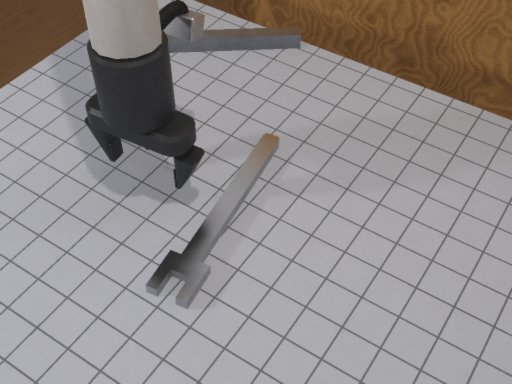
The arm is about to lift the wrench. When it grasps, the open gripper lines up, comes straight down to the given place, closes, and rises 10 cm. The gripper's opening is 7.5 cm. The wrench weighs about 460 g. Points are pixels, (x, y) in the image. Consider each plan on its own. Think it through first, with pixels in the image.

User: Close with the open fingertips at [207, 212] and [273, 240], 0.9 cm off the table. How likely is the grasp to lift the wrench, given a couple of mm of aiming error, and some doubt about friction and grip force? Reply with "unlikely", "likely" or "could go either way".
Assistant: Way in: clear.
The fingers overlap it by 0.3 cm from their tips.
Width at the pads: 1.9 cm
Once gripped, the pads press on it head-on.
Weight: about 460 g
Center of mass: [220, 216], 0.4 cm horizontally from the middle of where it's gripped
The pads can hold that.
Answer: likely

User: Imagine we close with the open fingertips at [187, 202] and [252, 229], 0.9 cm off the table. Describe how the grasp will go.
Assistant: Way in: clear.
The fingers overlap it by 0.3 cm from their tips.
Width at the pads: 1.9 cm
Once gripped, the pads press on it head-on.
Weight: about 460 g
Center of mass: [220, 216], 0.2 cm horizontally from the middle of where it's gripped
The pads can hold that.
Answer: It's held firmly, and lifts cleanly.

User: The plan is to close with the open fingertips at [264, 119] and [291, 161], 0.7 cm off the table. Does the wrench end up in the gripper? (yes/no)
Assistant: Way in: clear.
The fingers overlap it by 0.5 cm from their tips.
They meet a corner or a slope.
That's too steep for friction to hold.
Answer: no

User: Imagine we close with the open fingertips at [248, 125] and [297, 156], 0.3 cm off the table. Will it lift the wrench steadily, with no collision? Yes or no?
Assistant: Way in: clear.
The fingers overlap it by 0.9 cm from their tips.
Width at the pads: 2.0 cm
Once gripped, the pads press on it about 10° from head-on.
Weight: about 460 g
Center of mass: [220, 216], 12.4 cm horizontally from the middle of where it's gripped
That's more twist than the pads can resist.
Answer: No

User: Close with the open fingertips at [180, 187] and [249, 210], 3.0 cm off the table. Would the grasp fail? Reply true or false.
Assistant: Way in: clear.
Between the pads: nothing. They close 1.9 cm short of it.
Answer: true

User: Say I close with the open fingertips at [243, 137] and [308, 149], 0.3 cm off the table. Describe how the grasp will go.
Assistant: Way in: clear.
The fingers overlap it by 0.9 cm from their tips.
Width at the pads: 2.0 cm
Once gripped, the pads press on it about 5° from head-on.
Weight: about 460 g
Center of mass: [220, 216], 12.3 cm horizontally from the middle of where it's gripped
That's more twist than the pads can resist.
Answer: It swings in the fingers, since they grip too far from its center of mass.
